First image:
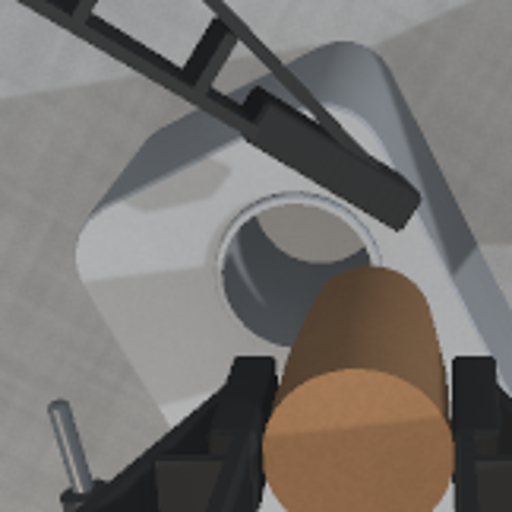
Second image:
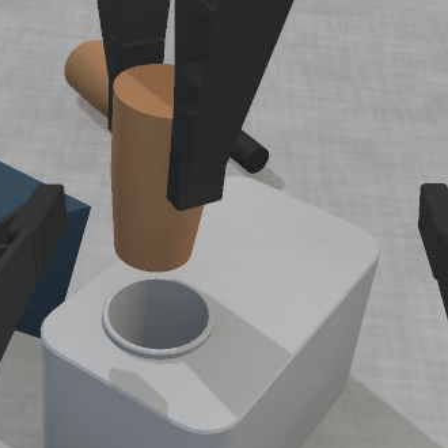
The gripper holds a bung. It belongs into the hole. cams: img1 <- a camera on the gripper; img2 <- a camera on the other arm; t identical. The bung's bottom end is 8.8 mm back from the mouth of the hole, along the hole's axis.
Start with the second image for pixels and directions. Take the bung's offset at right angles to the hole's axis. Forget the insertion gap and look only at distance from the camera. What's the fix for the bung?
Move it toward the camera.

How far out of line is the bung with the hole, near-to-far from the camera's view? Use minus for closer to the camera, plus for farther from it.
+11.1 mm

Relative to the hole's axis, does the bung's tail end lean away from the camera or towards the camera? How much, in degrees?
1.3 degrees away

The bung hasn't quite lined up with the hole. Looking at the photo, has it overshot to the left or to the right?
It has overshot to the left.

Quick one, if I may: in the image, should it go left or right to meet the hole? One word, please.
right

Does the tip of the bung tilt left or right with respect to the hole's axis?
left

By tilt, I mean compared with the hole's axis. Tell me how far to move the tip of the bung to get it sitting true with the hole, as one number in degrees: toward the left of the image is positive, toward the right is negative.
-1.6°
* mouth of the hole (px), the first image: (297, 277)
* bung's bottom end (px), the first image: (371, 323)
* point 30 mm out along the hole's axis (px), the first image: (275, 357)
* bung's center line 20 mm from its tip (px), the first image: (365, 386)
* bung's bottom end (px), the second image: (153, 247)
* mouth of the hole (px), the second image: (158, 312)
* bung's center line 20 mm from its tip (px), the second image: (161, 170)
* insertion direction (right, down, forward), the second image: [-0.13, 0.80, 0.58]
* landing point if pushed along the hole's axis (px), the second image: (151, 277)
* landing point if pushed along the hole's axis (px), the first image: (373, 301)

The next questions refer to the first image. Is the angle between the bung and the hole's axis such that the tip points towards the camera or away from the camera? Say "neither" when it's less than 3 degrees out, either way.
neither

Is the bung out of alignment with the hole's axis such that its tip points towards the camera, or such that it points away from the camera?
towards
